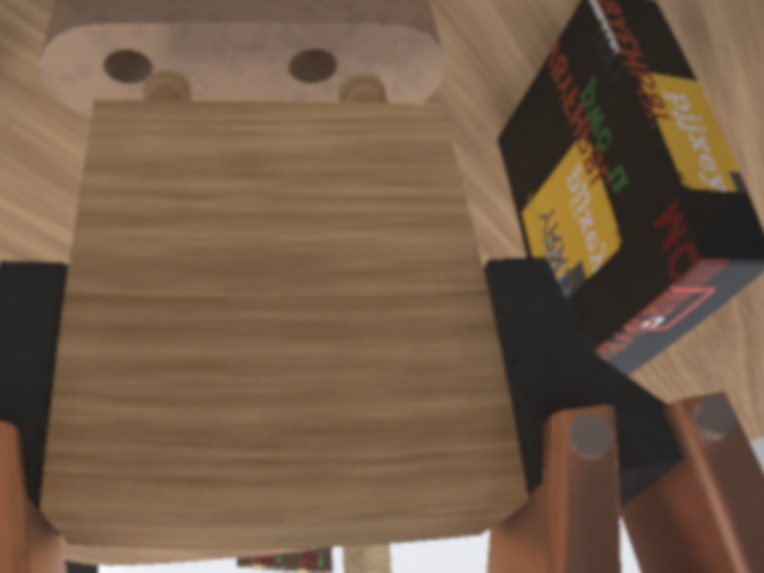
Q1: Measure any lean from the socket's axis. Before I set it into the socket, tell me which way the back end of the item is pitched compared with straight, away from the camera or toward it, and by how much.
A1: Toward the camera by 3°

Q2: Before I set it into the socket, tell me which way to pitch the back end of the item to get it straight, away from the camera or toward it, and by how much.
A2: Away from the camera by 3°

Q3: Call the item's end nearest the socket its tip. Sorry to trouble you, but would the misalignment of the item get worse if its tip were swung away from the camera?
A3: Yes

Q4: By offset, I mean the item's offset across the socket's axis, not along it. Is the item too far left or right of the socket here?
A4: right

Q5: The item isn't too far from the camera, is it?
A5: No, it isn't.
